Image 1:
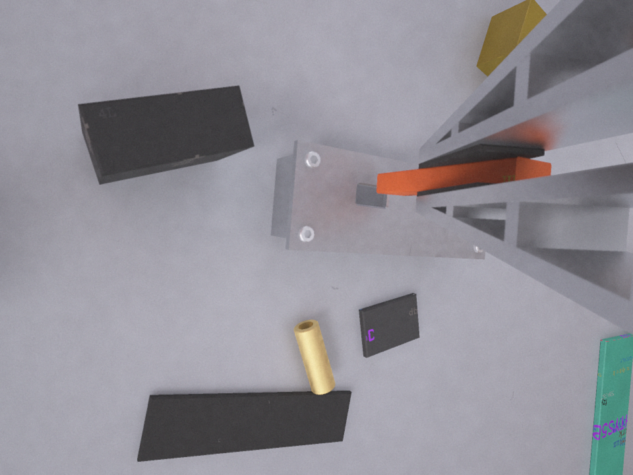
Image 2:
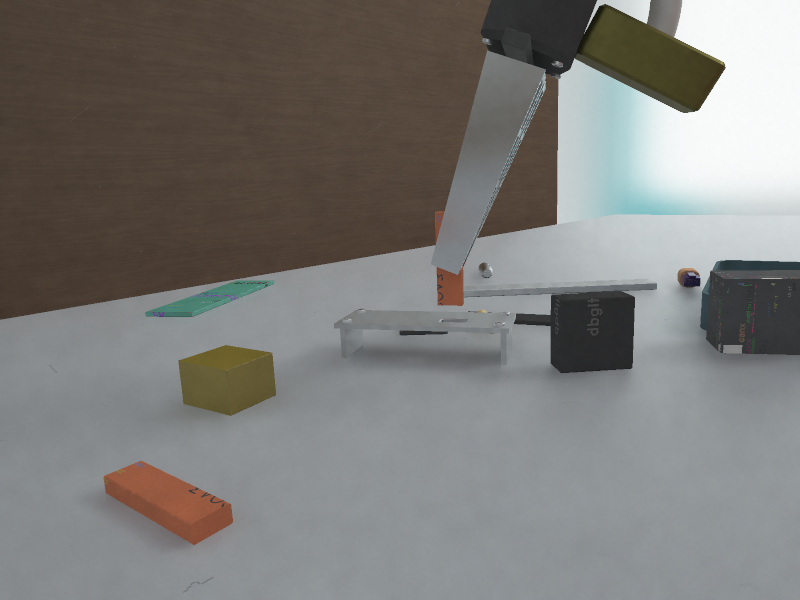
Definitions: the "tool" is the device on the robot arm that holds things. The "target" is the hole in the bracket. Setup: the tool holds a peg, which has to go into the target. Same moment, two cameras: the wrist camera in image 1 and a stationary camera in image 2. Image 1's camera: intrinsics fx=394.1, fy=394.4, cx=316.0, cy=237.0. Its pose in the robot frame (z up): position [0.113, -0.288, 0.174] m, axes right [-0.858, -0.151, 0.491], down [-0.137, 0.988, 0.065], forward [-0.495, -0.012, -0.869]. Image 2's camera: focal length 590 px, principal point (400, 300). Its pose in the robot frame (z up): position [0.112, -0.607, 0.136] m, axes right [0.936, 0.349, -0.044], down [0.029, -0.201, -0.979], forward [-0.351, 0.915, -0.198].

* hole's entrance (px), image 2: (453, 320)
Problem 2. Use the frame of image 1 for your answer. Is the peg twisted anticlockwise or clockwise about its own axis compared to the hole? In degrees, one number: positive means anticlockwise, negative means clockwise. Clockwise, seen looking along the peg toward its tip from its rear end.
2
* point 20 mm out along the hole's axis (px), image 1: (412, 194)
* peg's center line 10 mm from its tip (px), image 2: (450, 285)
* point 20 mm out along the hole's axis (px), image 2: (452, 284)
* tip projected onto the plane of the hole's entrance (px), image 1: (374, 186)
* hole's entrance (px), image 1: (373, 196)
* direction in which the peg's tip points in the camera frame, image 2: [0.04, 0.98, 0.20]
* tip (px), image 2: (450, 304)
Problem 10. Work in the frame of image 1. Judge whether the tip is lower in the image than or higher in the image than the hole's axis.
higher
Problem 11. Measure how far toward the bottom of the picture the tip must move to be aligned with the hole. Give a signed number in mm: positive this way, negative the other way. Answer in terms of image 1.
3.4
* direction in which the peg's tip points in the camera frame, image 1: [-0.49, -0.06, 0.87]
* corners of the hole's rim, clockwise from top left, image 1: (358, 184), (388, 188), (387, 207), (356, 203)
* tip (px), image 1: (392, 185)
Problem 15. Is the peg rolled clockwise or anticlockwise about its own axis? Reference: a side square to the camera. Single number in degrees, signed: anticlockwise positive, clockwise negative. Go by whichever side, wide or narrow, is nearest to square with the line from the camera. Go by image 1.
-8
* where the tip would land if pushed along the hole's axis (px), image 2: (451, 321)
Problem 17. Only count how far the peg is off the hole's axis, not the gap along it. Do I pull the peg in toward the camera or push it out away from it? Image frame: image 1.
Pull it in toward the camera, 1.0 mm.
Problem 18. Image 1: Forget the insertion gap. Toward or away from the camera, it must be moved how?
Toward the camera
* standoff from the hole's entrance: 9.6 mm
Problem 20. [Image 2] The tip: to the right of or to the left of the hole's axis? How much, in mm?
left, 1.1 mm
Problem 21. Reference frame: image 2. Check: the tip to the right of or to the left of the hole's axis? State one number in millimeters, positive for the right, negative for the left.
-1.1
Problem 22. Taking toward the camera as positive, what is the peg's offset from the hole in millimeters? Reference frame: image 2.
3.4 mm
